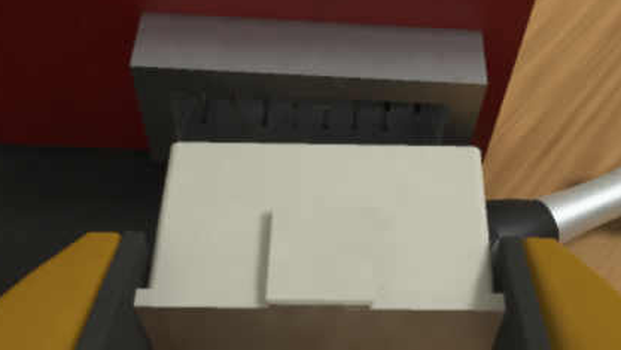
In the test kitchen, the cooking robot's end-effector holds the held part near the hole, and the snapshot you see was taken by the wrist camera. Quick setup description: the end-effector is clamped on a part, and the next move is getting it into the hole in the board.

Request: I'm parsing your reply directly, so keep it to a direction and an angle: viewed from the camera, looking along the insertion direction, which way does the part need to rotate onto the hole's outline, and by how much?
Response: clockwise 2.9°
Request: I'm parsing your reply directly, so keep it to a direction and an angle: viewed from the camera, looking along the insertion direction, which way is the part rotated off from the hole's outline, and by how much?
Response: counterclockwise 2.9°
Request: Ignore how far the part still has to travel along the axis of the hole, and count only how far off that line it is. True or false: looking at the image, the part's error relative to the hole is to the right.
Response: True
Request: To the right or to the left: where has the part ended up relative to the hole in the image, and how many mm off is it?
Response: To the right, 2.5 mm
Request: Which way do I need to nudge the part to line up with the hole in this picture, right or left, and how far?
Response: Left, 2.5 mm
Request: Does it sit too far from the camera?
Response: No.
